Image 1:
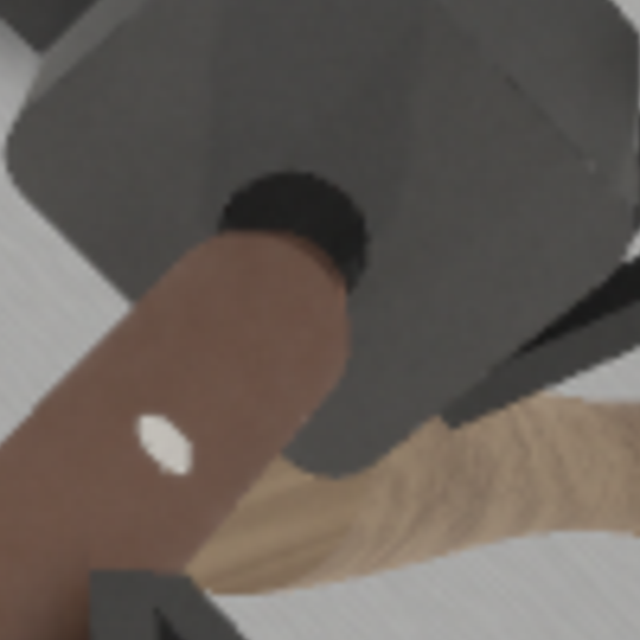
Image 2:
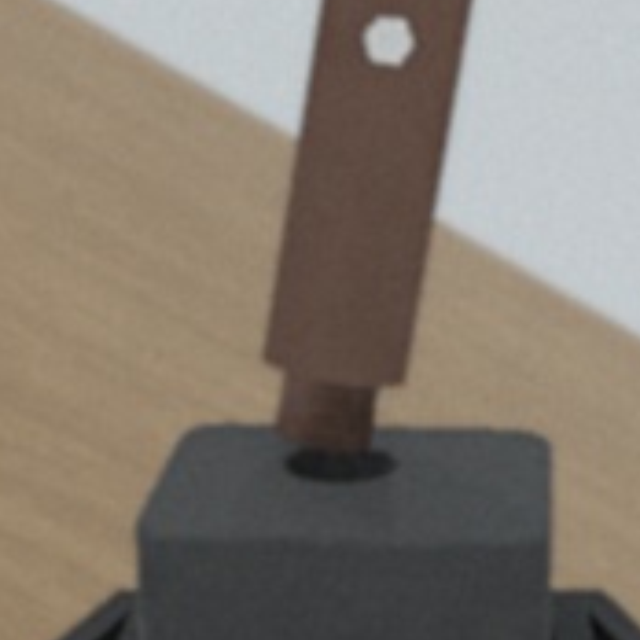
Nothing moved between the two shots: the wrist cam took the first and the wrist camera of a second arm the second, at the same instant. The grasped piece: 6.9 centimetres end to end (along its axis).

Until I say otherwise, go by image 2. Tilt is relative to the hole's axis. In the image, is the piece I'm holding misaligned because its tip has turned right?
No

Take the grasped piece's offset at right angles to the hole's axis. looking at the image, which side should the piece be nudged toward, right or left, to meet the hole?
right

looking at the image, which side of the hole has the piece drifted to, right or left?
left

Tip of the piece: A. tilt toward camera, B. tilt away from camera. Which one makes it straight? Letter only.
B

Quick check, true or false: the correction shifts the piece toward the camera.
True

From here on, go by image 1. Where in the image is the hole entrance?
(293, 243)

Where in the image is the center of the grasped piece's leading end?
(285, 291)

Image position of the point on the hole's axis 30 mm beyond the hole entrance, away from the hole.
(223, 496)

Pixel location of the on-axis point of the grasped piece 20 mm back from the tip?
(150, 441)

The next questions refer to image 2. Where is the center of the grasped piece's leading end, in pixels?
(321, 439)

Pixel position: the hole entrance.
(340, 463)

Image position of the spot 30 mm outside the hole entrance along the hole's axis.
(336, 21)

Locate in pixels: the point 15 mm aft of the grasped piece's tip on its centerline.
(358, 226)

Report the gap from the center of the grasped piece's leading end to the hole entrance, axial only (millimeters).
1

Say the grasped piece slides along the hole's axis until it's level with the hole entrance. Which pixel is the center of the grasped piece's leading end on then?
(322, 455)

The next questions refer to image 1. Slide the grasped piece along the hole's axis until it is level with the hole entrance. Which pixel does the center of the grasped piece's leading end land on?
(287, 283)

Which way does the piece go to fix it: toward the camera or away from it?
Toward the camera, 2 mm.

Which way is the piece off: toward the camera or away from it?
Away from the camera, 2 mm.
